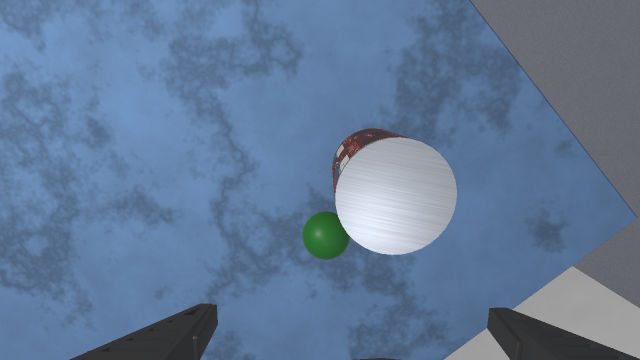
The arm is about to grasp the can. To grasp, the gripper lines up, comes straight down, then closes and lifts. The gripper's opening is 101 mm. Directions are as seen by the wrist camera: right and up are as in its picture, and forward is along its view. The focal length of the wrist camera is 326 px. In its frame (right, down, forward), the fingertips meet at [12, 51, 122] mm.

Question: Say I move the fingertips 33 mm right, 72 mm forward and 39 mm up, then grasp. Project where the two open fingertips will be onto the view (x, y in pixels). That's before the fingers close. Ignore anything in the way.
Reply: [310, 199] and [480, 200]

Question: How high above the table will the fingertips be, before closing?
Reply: 115 mm

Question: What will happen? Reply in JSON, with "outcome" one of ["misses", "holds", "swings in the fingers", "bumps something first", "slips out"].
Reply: {"outcome": "misses"}

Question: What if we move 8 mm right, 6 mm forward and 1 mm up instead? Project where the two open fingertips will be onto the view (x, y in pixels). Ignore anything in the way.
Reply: [243, 304] and [500, 308]

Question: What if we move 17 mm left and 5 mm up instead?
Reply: [172, 300] and [441, 304]

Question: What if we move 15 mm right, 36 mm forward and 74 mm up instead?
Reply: [270, 131] and [479, 132]

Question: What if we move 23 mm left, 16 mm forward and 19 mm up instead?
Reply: [174, 254] and [413, 256]
